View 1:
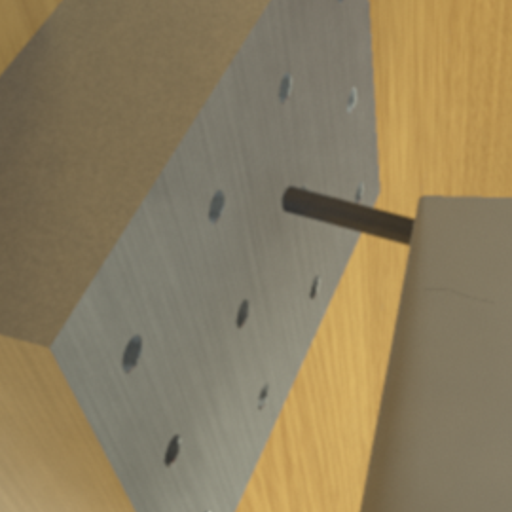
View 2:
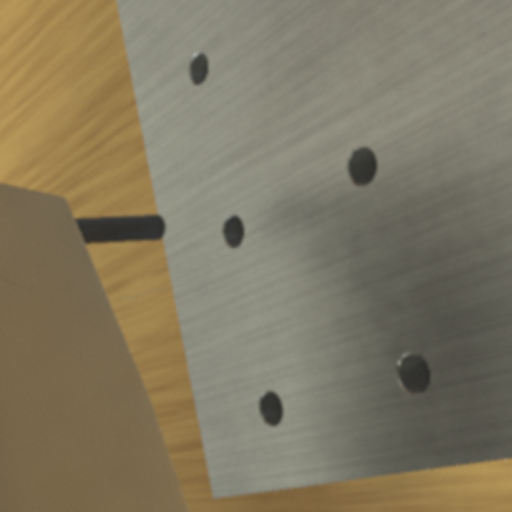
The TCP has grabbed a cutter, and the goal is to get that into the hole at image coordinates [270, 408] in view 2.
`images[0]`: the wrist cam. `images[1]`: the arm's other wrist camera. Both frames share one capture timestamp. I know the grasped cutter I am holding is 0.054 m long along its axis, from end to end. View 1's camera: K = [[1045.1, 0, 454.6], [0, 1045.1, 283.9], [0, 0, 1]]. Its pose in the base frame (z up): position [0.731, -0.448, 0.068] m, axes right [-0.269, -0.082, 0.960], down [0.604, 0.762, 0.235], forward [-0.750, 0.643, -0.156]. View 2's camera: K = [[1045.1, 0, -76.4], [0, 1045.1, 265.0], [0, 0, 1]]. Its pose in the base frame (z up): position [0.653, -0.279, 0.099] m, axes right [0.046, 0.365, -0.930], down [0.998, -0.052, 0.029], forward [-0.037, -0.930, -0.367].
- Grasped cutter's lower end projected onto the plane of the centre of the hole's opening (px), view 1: [218, 182]
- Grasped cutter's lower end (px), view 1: [285, 198]

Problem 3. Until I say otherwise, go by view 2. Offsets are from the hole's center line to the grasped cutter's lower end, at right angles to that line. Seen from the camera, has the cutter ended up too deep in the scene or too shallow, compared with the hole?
Too deep

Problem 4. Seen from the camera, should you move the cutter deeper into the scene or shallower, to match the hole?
Shallower
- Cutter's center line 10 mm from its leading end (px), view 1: [371, 221]
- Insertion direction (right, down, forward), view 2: [0.93, -0.03, 0.37]
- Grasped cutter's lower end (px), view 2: [159, 227]
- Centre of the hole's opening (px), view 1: [132, 353]
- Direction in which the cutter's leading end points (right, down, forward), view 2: [0.92, -0.06, 0.38]
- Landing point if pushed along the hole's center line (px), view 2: [217, 226]
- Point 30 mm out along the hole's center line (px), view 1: [418, 430]
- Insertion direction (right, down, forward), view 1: [-0.96, -0.23, 0.16]
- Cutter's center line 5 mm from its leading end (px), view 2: [122, 229]

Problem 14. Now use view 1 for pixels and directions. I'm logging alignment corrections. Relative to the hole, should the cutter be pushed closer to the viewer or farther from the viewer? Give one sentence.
It should be pushed closer to the viewer.

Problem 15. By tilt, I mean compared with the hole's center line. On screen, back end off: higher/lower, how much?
Lower, 2°

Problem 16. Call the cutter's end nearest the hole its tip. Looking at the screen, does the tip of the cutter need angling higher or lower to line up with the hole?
Lower
